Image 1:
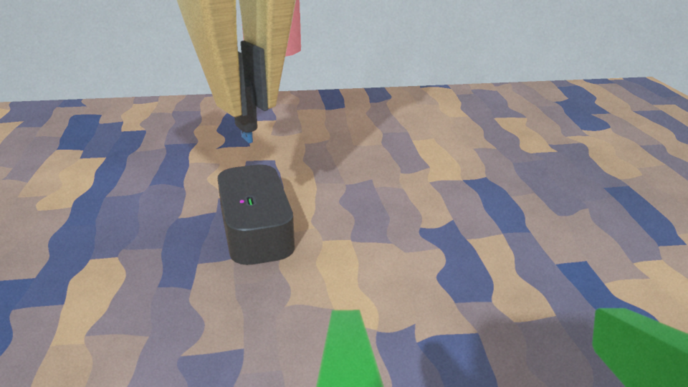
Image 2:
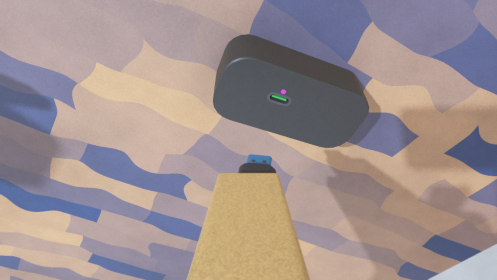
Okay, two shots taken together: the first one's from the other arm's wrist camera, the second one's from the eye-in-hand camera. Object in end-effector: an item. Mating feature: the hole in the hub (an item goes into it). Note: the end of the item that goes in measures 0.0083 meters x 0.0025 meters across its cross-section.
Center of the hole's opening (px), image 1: (250, 200)
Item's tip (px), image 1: (247, 139)
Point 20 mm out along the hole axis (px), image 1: (247, 166)
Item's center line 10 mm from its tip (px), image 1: (245, 120)
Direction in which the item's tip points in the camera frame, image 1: [-0.04, 0.80, 0.60]
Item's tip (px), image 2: (259, 157)
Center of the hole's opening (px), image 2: (279, 99)
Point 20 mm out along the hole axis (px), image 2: (282, 129)
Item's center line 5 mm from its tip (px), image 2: (258, 167)
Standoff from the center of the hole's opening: 39 mm
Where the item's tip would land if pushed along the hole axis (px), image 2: (257, 92)
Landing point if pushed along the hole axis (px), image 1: (253, 210)
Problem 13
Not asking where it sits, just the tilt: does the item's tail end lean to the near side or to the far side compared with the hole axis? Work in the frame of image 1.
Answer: Near side
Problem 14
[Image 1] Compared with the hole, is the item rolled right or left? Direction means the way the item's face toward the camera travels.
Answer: Right
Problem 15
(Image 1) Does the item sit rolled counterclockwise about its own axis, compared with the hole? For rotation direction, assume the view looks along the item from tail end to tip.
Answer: Yes
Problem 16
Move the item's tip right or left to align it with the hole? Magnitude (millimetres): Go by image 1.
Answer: Left, 1 mm
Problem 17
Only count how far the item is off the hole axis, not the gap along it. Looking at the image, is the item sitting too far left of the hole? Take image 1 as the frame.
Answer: No
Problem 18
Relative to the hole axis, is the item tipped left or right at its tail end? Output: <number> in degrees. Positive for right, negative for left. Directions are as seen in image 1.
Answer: 1
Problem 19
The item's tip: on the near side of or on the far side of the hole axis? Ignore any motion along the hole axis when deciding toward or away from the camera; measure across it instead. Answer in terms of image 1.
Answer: Near side
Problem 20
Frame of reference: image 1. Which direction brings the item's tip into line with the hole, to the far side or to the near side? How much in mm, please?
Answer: Far side, 10 mm
